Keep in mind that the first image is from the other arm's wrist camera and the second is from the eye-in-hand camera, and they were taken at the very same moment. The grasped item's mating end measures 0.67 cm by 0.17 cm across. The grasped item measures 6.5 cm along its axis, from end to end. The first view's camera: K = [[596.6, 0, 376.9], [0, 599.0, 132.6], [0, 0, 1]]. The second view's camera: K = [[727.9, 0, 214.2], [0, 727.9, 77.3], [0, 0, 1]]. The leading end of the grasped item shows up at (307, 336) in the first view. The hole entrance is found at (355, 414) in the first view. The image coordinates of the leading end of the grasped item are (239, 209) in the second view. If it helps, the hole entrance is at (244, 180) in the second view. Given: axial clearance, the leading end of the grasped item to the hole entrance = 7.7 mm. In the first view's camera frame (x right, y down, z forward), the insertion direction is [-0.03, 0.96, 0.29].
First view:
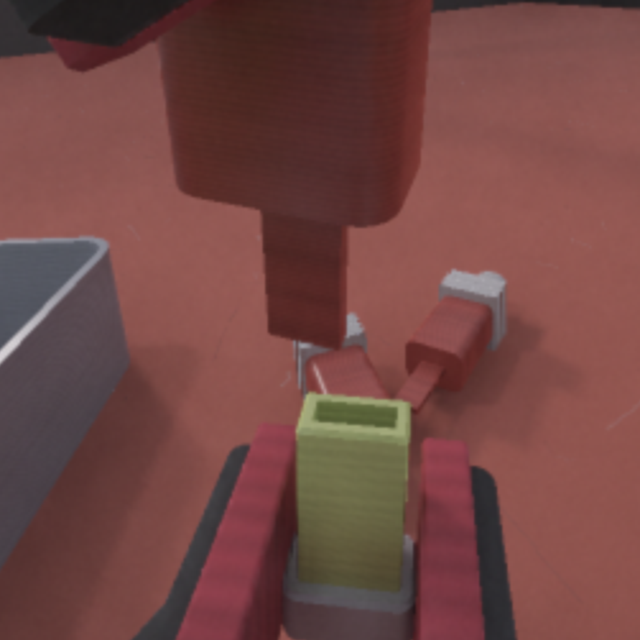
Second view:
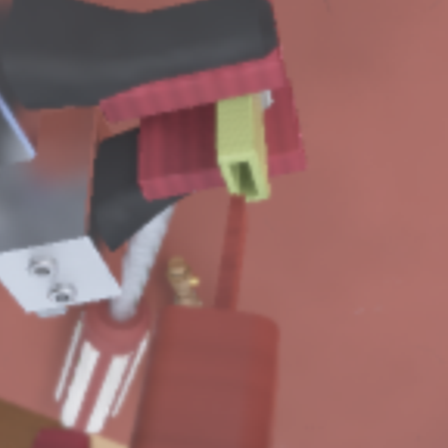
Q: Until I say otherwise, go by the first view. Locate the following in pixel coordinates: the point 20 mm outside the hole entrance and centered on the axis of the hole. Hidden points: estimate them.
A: (361, 211)
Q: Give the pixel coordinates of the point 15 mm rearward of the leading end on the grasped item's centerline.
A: (303, 189)
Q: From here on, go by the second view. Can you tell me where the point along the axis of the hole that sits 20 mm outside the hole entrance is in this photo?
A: (251, 322)
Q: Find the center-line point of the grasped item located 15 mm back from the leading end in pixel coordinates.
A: (222, 328)
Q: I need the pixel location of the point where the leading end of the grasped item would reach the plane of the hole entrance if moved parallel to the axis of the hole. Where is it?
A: (237, 159)
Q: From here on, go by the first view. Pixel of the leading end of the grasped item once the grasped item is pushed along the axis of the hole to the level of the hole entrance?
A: (307, 409)
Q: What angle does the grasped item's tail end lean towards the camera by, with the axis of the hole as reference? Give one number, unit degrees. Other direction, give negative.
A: +9
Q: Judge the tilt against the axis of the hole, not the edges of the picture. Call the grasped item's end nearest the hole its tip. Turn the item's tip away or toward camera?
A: toward
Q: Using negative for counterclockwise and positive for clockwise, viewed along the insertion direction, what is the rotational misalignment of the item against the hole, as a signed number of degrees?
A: +10°
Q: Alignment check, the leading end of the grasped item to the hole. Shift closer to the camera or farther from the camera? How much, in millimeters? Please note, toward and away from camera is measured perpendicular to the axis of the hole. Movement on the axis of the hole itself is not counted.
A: 1 mm closer
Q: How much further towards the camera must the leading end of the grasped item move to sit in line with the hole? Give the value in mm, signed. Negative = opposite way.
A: +1
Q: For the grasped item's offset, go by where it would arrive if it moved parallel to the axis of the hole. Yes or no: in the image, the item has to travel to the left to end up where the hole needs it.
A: No
